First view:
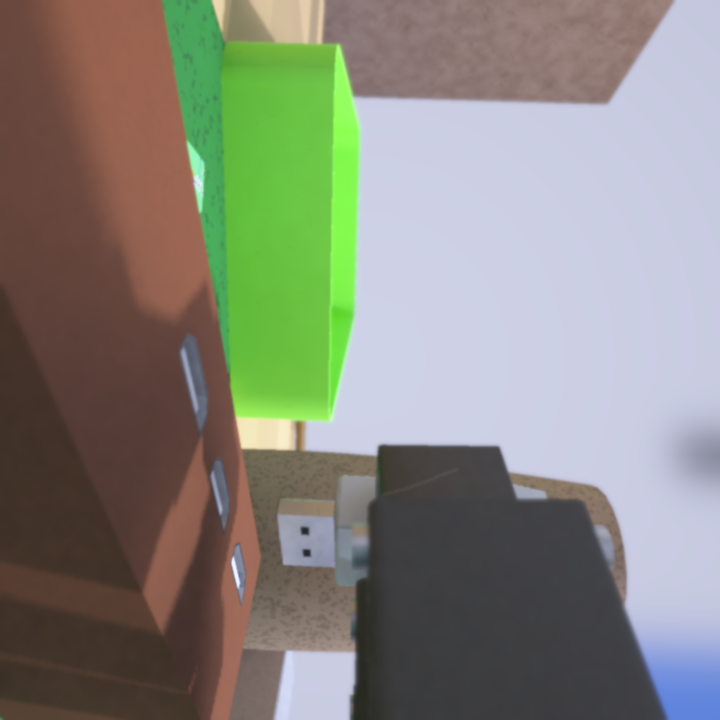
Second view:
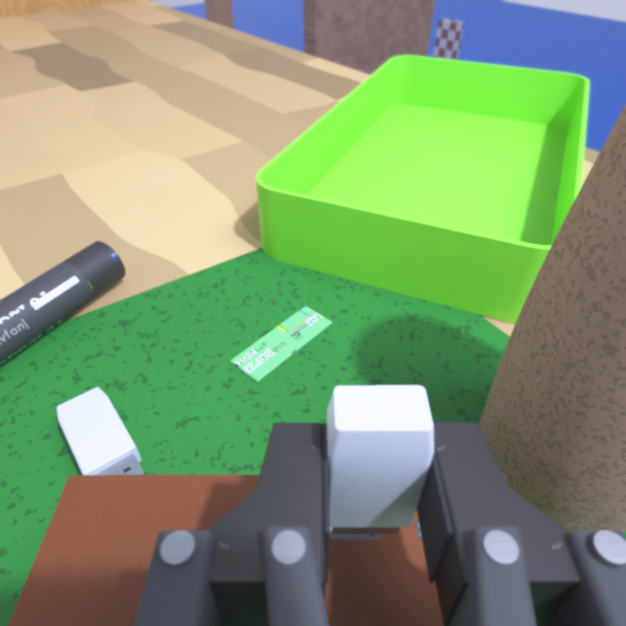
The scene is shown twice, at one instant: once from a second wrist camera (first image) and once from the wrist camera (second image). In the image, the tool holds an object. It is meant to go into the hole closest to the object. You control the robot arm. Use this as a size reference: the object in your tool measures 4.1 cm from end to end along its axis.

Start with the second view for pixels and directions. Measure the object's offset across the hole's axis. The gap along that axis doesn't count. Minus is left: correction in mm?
-4 mm
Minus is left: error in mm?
4 mm
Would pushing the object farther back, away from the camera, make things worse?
No
